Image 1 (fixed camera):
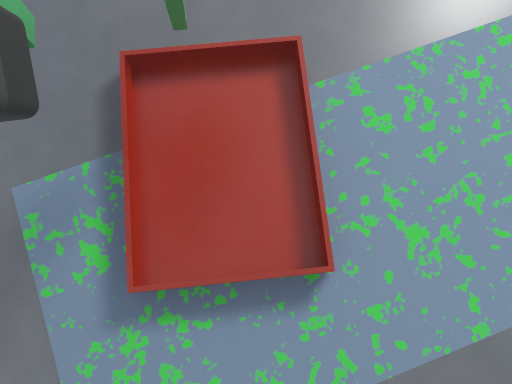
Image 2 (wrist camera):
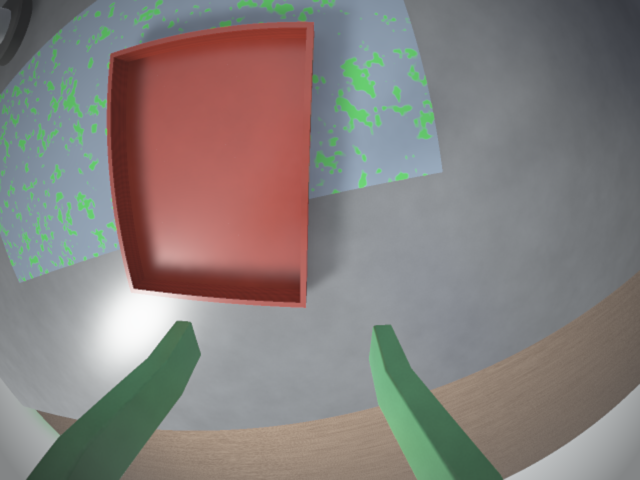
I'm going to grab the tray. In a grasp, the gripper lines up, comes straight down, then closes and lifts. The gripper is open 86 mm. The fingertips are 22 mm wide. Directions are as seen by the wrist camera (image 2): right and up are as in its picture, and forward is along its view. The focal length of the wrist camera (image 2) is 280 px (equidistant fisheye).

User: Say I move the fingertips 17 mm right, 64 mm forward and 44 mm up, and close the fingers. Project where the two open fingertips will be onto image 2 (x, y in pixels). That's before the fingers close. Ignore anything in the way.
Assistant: (254, 248) and (379, 247)

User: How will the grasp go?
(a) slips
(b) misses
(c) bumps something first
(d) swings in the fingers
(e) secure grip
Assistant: e

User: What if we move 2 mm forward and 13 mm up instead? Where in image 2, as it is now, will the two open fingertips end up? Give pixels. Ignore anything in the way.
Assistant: (196, 314) and (370, 317)

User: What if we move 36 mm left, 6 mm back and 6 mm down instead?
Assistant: (135, 344) and (293, 360)

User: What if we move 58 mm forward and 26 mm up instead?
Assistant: (229, 274) and (356, 275)

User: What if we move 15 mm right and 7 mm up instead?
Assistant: (221, 329) and (400, 329)

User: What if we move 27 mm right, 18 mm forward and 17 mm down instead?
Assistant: (257, 360) and (409, 357)

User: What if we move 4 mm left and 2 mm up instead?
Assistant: (188, 335) and (362, 340)

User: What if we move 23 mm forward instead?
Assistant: (212, 326) and (363, 329)
